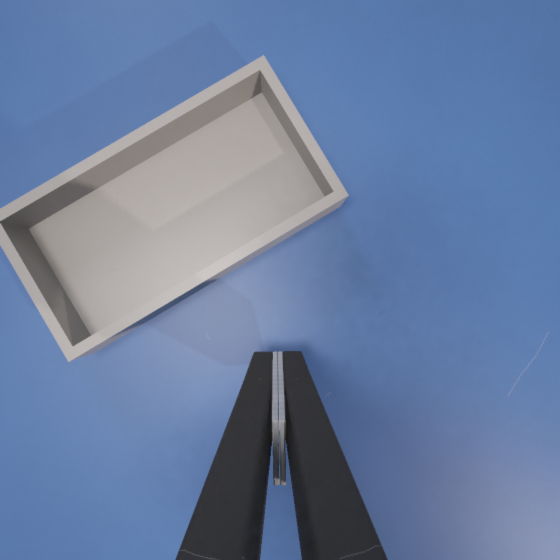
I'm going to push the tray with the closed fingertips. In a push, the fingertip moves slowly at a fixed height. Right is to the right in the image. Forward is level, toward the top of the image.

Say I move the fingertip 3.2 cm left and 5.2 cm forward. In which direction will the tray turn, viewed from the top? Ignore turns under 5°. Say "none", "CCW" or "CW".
none
